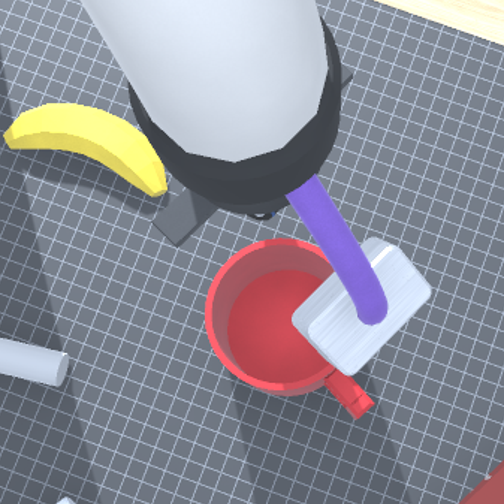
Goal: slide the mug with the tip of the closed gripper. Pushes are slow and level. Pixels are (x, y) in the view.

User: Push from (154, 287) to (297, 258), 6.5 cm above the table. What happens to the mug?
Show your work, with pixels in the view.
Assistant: In the view, it goes mostly right.
The center of mass is at (292, 331). Projected to the push's height, it's at (290, 326).
The push's line passes above the center of mass.
Pushing right, above the center of mass, turns it clockwise.
Answer: It slides, and turns clockwise by about 40° (seen from above).
